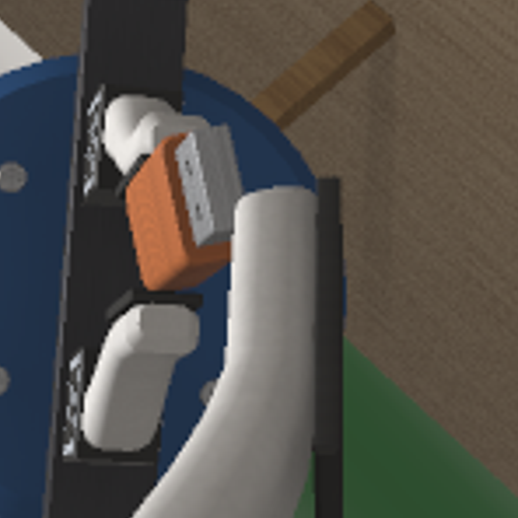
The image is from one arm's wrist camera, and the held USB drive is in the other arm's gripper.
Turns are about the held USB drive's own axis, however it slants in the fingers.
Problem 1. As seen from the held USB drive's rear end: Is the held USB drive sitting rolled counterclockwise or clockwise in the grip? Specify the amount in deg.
clockwise, 16°
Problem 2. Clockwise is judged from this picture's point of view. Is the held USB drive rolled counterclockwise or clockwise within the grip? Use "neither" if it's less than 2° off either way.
counterclockwise
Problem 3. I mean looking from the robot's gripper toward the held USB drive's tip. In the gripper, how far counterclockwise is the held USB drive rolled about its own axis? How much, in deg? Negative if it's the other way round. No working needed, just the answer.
-16
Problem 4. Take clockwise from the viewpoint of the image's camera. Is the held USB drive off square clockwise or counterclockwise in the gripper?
counterclockwise
